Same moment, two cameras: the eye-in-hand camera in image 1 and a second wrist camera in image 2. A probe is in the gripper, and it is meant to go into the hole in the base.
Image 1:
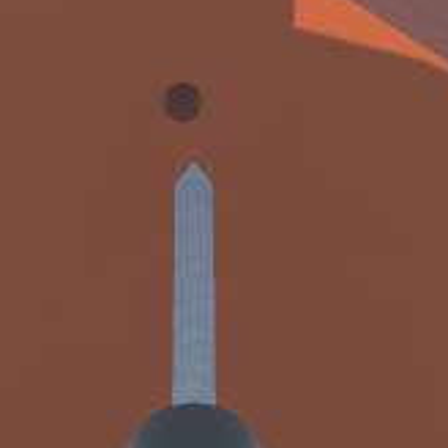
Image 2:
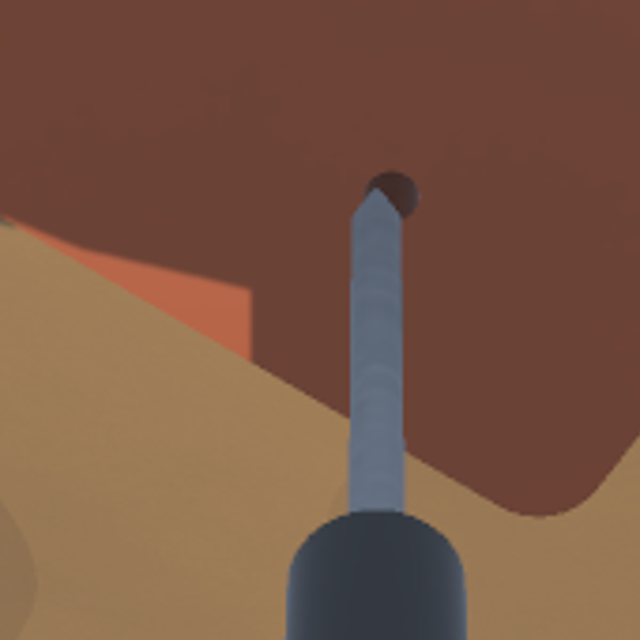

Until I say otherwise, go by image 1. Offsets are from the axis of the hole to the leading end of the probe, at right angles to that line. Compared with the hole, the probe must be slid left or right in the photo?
Left

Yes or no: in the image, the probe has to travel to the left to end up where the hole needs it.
Yes

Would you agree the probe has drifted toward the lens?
No

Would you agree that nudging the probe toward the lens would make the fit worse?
No

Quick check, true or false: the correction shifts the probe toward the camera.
True
